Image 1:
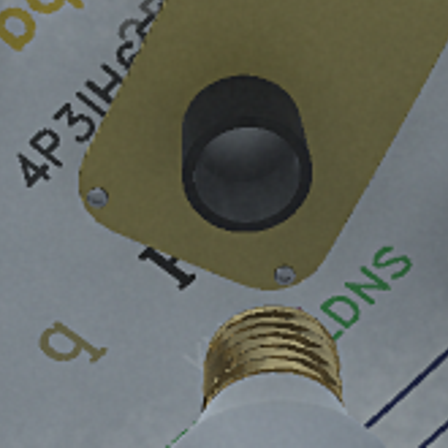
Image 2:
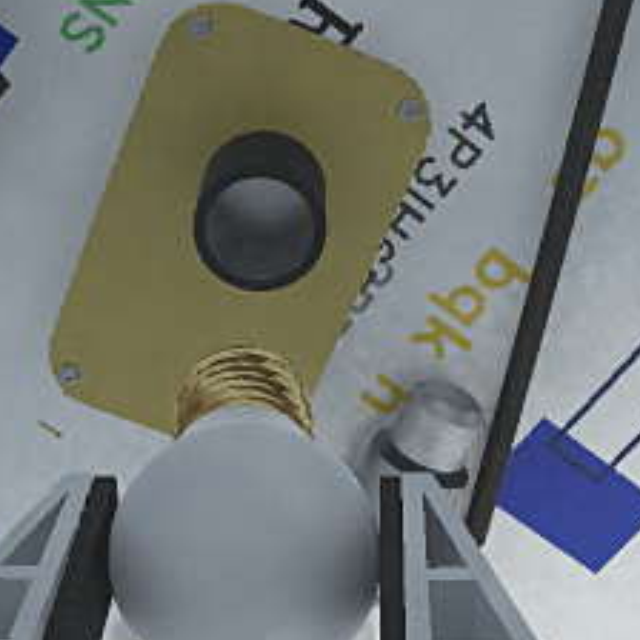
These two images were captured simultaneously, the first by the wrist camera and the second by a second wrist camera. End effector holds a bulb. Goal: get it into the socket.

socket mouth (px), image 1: (247, 175)
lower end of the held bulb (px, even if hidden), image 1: (271, 357)
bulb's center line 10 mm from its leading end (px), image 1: (272, 400)
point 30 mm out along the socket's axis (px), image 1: (257, 256)
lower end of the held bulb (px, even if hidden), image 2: (243, 404)
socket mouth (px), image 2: (259, 229)
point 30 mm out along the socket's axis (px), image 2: (252, 301)
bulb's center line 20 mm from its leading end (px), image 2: (244, 485)
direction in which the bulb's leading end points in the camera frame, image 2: [-0.09, -0.45, 0.89]
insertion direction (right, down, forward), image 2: [-0.04, -0.46, 0.89]
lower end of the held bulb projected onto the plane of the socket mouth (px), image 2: (259, 234)
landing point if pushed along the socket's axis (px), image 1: (248, 170)

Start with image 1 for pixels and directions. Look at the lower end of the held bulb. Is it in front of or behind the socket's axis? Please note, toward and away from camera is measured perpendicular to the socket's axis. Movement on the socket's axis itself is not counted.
in front

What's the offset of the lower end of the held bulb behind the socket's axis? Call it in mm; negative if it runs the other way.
-0.9

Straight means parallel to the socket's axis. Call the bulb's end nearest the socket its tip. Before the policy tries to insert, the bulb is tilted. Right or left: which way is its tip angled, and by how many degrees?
Right, 3 degrees

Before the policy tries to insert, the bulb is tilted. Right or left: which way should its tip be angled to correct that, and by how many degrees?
Left, 3 degrees

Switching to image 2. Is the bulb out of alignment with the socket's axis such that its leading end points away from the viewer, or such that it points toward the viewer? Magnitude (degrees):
1° away
